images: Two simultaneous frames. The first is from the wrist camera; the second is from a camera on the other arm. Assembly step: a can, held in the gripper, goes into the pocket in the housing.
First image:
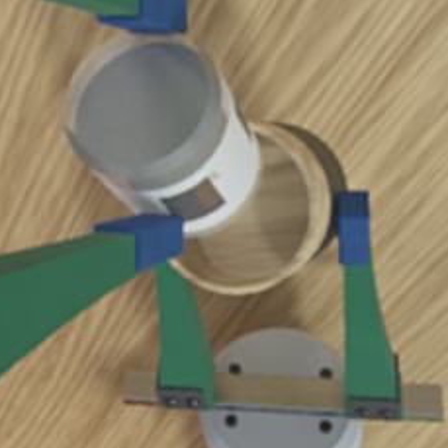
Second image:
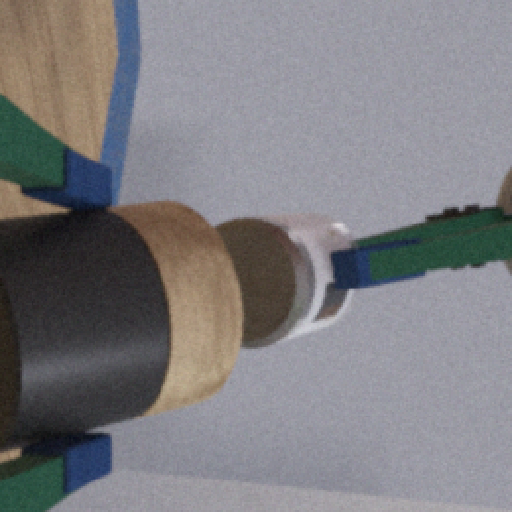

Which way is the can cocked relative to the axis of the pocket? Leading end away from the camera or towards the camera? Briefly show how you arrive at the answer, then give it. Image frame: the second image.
Leading end at (242, 283)
30 mm back along its center line: (293, 273)
If it were straight, that would be at (331, 268)
The difference has a component of 32.5 px away from the camera
At about 2.89 px/mm, that's 32.5 / 2.89 = 11.2 mm
Its rear end leans asin(11.2 / 30) = 22° that way, so its leading end points towards the camera
Answer: Towards
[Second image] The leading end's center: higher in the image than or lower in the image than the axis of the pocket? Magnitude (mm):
1.4 mm higher
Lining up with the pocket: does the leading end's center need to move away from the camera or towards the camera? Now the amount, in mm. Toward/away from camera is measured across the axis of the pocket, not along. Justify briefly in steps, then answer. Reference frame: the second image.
The second image: leading end at (242, 283), pocket at (173, 302)
The first image: leading end at (194, 172), pocket at (230, 207)
Let g be the gap along the axis, d the offset away from the second image's camera, and s the offset downward in the second image
s ≈ -1.4 mm
In the second image it looks 16.5 mm out along the axis: 0.79 g - 0.61 d = 16.5
In the first image it looks -9.5 mm across the axis (down is positive): -0.93 d + 0.37 s = -9.5
Solving: g = 28.3 mm, d = 9.7 mm
Answer: 9.7 mm towards
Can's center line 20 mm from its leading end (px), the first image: (169, 139)
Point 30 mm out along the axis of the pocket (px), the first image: (194, 217)
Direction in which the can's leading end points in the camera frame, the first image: [0.31, 0.38, 0.87]
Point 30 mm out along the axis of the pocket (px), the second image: (277, 283)
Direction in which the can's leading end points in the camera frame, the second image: [-0.58, 0.12, -0.81]
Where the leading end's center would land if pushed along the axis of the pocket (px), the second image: (145, 301)
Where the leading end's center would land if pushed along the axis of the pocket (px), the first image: (228, 167)
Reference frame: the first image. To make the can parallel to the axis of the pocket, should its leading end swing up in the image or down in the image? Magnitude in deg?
21 degrees up
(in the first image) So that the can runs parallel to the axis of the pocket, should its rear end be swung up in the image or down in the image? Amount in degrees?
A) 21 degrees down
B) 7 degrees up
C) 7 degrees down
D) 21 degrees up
A
